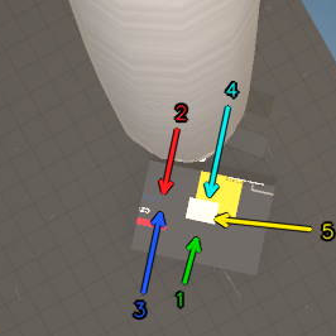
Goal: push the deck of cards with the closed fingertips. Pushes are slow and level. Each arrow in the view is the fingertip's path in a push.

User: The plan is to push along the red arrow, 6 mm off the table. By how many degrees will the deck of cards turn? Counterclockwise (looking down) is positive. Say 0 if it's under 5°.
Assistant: 22
